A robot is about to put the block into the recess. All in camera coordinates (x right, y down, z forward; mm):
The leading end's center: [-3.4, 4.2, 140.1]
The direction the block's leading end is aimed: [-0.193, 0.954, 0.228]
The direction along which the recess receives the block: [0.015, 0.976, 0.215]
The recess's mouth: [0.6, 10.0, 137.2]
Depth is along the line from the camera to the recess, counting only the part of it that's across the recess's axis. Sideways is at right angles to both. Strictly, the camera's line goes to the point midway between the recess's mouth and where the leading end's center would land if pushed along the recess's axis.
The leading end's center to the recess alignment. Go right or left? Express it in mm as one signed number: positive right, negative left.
3.8
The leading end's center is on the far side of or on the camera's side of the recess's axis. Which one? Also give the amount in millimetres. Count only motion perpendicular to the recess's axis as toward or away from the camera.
4.1 mm to the far side
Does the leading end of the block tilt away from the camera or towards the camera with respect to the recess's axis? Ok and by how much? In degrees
1 deg away
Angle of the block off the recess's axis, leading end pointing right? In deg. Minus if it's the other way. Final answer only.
-12
